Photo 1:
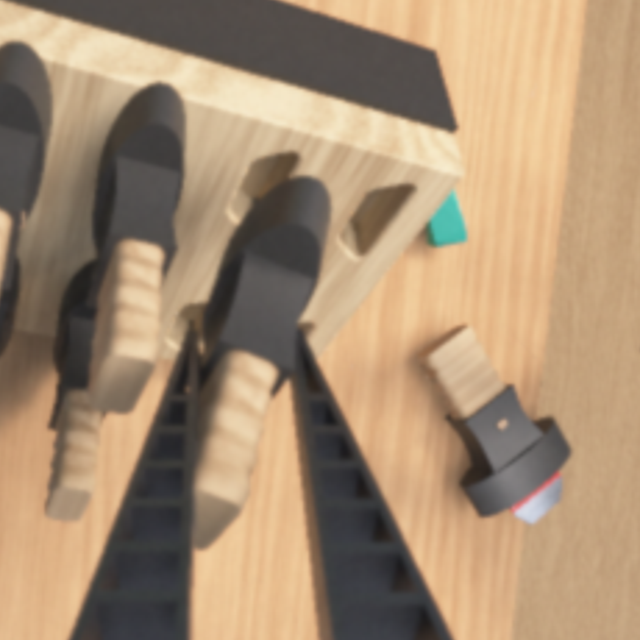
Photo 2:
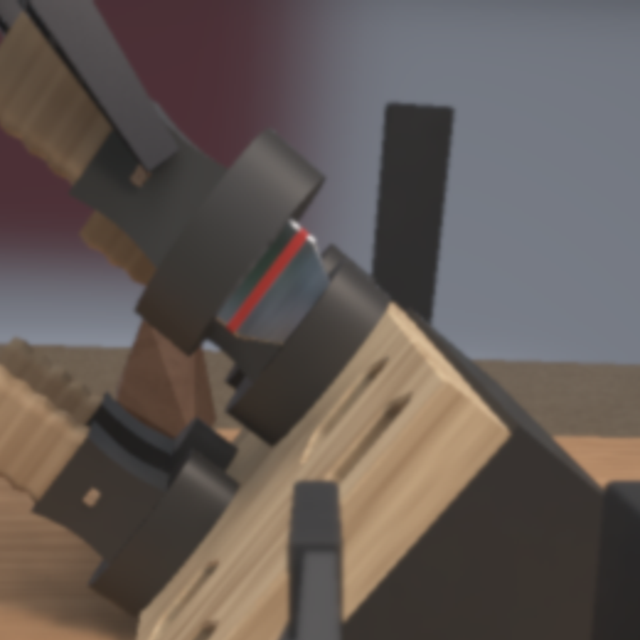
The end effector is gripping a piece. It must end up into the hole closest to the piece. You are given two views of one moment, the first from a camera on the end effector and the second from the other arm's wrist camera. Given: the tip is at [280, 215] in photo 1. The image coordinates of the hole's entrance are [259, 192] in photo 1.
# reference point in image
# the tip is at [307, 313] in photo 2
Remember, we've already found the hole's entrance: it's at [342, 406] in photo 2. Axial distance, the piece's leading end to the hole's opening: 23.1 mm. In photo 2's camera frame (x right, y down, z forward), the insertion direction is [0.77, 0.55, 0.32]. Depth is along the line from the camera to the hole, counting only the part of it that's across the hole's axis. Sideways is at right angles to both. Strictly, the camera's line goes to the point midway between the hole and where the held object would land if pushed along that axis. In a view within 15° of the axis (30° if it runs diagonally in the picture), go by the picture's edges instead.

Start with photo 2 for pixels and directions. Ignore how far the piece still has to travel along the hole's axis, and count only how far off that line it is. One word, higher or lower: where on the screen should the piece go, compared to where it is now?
lower
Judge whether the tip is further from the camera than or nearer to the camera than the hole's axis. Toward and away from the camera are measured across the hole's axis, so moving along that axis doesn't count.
Nearer
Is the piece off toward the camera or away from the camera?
toward the camera
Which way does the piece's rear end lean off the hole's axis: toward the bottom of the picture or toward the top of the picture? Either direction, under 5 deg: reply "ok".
ok
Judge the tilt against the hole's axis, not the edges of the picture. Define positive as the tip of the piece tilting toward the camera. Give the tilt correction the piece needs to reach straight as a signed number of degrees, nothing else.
-13.6
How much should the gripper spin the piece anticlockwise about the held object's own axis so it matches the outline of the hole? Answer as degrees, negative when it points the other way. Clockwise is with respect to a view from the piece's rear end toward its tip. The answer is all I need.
0.0
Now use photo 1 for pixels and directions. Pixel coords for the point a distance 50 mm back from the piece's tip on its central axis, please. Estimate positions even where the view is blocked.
[245, 345]
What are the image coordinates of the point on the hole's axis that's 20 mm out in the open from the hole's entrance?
[262, 238]
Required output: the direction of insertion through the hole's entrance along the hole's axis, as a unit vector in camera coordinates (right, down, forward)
[0.02, -0.82, 0.57]
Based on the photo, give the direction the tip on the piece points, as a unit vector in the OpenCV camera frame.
[0.24, -0.75, 0.61]
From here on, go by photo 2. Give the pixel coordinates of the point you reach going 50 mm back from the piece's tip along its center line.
[157, 185]
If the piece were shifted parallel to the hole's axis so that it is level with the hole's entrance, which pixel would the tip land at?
[374, 368]
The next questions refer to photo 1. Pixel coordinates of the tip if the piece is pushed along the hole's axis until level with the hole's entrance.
[276, 161]
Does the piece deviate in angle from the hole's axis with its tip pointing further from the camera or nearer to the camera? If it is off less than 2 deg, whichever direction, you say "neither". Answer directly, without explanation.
Further
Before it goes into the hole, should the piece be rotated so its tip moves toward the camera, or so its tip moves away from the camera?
It should be rotated so its tip moves toward the camera.
